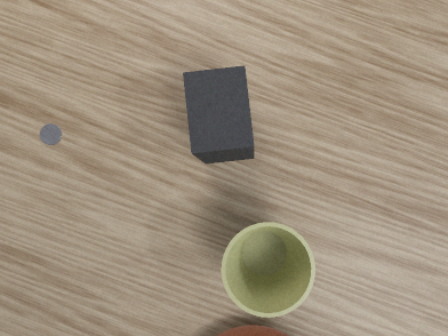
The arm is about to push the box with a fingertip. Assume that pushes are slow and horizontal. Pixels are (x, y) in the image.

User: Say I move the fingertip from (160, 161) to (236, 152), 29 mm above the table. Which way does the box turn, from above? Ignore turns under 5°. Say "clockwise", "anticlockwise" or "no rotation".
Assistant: anticlockwise
